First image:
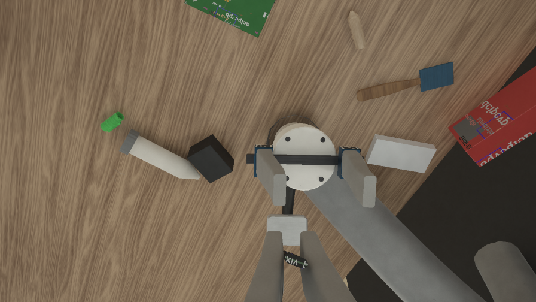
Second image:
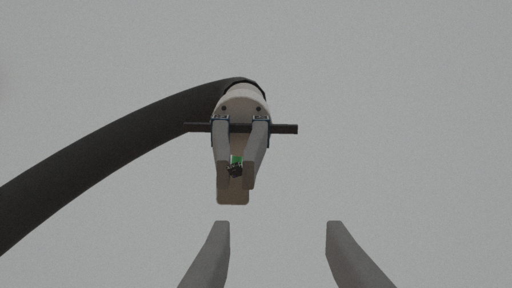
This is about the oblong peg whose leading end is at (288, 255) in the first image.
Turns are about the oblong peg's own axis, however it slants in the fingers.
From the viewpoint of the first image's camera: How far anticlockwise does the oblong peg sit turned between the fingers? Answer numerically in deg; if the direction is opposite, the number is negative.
-20
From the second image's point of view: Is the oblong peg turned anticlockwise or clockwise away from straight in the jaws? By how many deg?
Anticlockwise, 20°
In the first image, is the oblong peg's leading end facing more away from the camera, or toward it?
Away
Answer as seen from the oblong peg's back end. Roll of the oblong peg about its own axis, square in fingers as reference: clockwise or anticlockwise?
Clockwise
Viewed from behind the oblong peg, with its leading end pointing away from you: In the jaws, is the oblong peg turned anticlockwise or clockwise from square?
Clockwise
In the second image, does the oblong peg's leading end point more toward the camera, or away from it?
Toward
